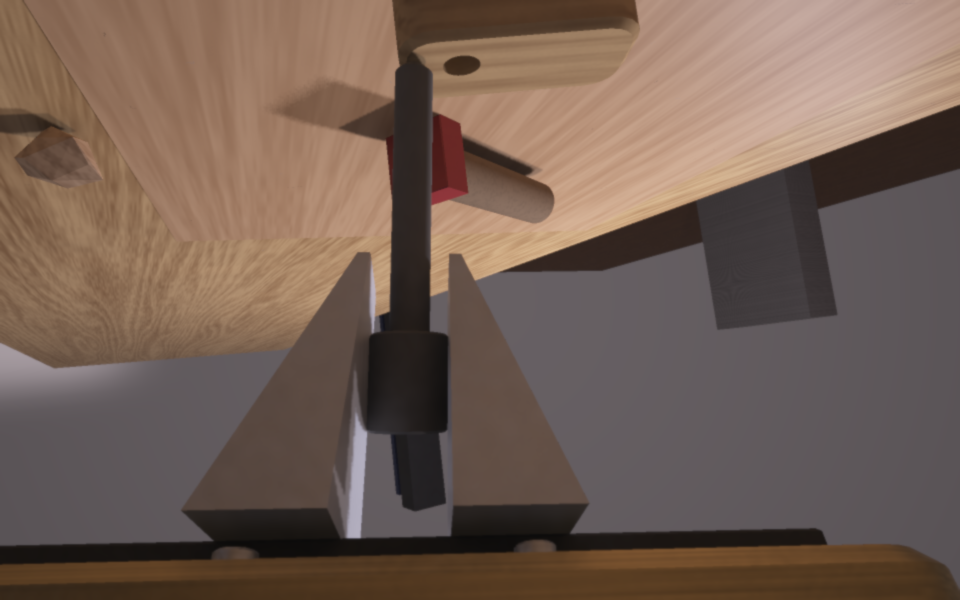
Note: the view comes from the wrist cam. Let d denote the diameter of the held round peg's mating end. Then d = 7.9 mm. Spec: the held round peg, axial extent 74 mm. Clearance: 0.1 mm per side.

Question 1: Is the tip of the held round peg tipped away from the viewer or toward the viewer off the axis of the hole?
Away
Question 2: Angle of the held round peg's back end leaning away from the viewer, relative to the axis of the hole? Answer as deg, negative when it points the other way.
-3
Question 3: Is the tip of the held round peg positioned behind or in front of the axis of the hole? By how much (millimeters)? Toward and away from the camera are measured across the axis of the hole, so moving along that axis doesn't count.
1.6 mm in front
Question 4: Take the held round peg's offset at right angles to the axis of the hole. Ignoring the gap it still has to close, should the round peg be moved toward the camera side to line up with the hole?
No
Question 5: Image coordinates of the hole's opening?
(461,65)
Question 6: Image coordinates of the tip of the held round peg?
(414,68)
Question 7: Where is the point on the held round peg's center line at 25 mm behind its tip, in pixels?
(412,183)
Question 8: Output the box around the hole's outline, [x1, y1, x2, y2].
[442, 55, 480, 75]
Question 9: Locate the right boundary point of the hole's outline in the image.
(480,63)
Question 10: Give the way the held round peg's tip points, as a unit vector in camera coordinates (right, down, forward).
[0.00, -0.99, 0.17]
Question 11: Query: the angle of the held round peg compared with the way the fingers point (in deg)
29
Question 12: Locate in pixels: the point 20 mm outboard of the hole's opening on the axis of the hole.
(472,156)
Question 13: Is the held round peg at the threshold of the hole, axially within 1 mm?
Yes
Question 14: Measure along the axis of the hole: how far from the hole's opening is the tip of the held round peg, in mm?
0.5 mm
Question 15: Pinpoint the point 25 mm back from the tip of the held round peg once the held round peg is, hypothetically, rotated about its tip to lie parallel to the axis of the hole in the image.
(426,184)
